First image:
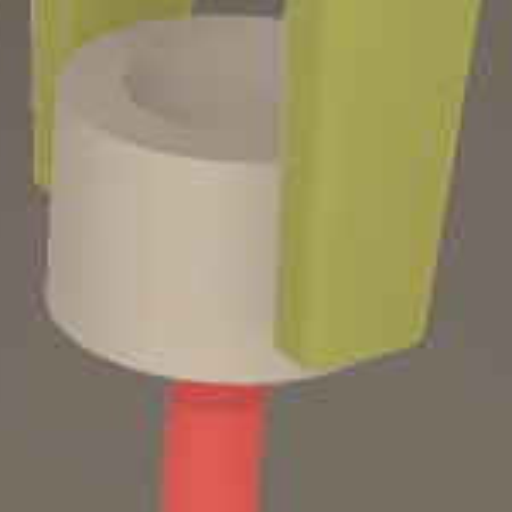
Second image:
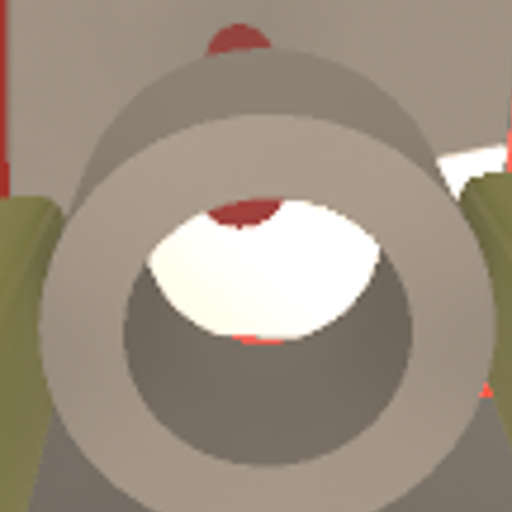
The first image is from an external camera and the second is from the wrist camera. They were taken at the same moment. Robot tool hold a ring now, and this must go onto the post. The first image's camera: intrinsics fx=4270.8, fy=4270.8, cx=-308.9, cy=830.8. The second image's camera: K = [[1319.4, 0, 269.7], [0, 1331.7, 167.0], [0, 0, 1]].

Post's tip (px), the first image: (217, 373)
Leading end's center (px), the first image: (223, 304)
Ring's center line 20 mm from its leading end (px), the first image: (238, 95)
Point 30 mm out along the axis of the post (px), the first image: (239, 63)
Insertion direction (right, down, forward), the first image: [0.00, 0.83, 0.55]
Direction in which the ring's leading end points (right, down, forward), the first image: [0.00, 0.83, 0.55]
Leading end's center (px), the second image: (262, 232)
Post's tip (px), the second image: (240, 190)
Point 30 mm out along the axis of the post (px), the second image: (240, 328)
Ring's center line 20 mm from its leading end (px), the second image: (267, 331)
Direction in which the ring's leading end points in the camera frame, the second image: [-0.02, -0.29, 0.96]
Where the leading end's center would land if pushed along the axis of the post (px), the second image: (261, 202)
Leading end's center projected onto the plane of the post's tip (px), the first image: (217, 384)

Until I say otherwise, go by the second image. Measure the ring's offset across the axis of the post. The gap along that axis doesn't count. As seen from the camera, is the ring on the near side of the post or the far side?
far

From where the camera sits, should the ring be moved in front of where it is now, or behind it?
in front
